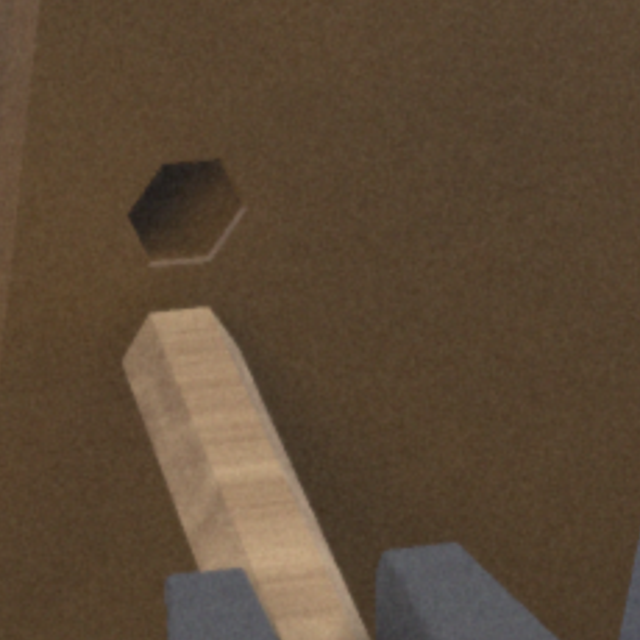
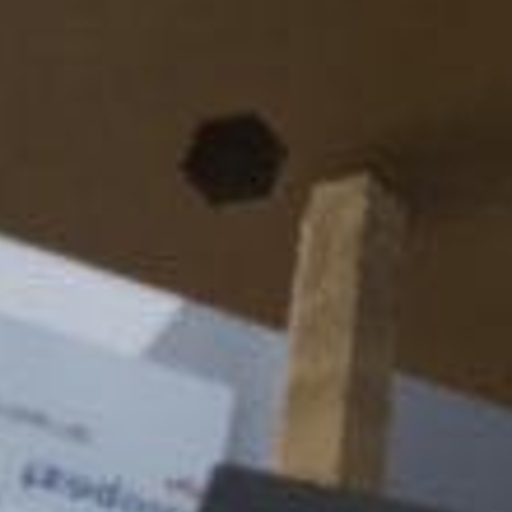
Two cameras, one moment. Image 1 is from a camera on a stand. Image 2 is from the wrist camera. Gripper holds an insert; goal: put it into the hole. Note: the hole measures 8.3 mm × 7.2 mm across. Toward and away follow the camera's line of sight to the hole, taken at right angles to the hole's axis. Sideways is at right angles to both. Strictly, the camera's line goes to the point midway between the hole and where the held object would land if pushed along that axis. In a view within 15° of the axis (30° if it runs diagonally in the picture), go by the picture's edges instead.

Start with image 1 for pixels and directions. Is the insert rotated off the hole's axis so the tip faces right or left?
right
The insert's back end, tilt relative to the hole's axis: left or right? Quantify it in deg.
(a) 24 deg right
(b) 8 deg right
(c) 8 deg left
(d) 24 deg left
c
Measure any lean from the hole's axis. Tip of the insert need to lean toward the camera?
Yes
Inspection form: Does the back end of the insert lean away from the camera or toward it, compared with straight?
The back end leans 8° toward the camera.
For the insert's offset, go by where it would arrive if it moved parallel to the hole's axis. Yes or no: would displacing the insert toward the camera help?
Yes
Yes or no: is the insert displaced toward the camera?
No
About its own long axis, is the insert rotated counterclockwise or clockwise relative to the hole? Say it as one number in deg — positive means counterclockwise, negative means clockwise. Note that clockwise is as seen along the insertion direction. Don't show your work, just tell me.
8
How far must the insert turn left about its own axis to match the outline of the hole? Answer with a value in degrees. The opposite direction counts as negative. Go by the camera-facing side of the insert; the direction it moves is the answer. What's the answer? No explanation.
-8
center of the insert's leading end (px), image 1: [179, 353]
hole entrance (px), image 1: [186, 212]
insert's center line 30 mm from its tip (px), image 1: [285, 610]
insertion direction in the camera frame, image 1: [-0.30, -0.37, 0.88]
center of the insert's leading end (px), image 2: [354, 214]
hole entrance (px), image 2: [236, 161]
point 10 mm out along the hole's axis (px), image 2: [232, 221]
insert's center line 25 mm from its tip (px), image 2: [328, 450]
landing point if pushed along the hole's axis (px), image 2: [354, 203]
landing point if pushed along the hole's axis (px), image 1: [168, 339]
